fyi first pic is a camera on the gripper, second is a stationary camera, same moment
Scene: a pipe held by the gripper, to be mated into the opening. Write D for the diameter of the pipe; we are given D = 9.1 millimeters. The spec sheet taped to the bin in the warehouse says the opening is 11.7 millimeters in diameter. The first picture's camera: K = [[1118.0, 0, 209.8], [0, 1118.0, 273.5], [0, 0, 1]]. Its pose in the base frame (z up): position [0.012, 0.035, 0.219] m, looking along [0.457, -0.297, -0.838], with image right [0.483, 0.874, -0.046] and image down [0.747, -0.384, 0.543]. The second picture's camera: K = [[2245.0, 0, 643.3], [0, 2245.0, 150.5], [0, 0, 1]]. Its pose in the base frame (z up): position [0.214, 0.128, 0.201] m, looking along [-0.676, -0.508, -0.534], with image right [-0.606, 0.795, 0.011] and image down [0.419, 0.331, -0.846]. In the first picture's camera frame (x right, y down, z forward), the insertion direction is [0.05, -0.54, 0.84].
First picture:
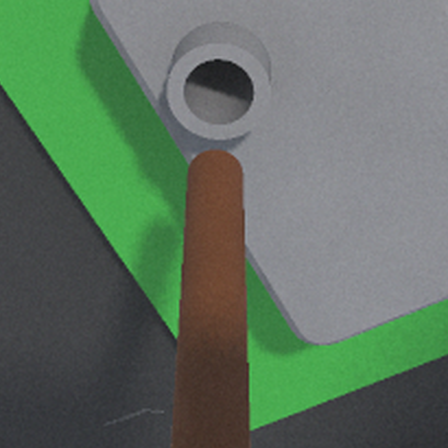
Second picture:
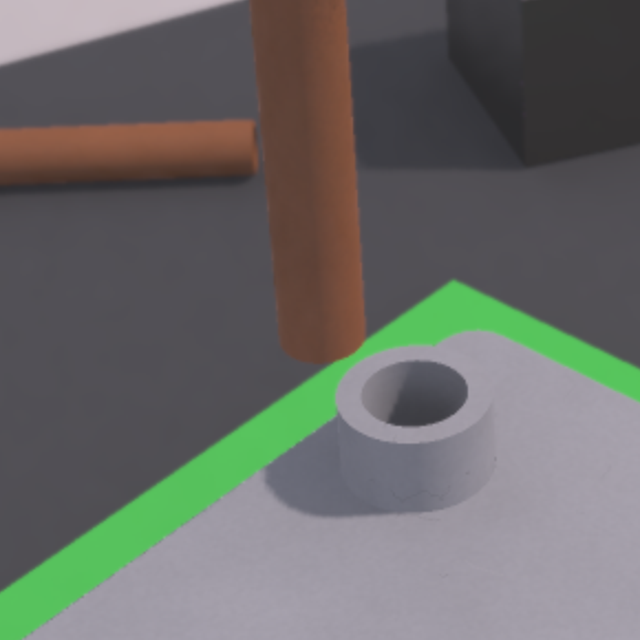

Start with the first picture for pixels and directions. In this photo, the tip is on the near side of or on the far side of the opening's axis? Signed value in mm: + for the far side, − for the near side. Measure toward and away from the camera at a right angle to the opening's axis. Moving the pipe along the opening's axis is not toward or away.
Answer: +9.7

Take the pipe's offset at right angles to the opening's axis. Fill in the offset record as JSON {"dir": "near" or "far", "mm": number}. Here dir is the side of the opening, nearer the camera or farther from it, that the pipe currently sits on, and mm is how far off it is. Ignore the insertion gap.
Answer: {"dir": "far", "mm": 9.7}

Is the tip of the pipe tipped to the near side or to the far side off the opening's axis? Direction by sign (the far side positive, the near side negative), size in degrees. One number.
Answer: 0

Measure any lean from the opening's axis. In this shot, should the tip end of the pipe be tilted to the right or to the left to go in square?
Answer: It should be tilted to the right.

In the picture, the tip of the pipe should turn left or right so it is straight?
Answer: right
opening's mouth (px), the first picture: x=218, y=92
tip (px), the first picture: x=215, y=174
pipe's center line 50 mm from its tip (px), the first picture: x=212, y=364
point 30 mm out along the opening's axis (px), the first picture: x=210, y=178
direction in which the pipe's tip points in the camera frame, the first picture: [0.01, -0.55, 0.84]
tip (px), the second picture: x=322, y=336
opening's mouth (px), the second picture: x=414, y=392
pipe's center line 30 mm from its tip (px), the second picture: x=304, y=96
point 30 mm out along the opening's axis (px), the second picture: x=402, y=161
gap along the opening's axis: 10.5 mm
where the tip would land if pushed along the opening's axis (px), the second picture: x=328, y=414
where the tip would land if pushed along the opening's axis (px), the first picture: x=217, y=145
